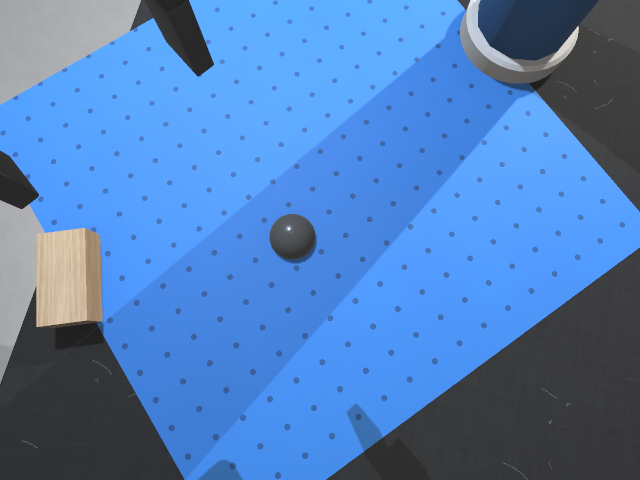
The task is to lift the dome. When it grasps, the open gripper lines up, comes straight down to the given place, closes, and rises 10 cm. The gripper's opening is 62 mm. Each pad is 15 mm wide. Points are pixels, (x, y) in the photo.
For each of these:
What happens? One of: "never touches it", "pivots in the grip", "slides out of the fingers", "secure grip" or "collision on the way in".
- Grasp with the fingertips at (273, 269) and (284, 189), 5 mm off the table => secure grip
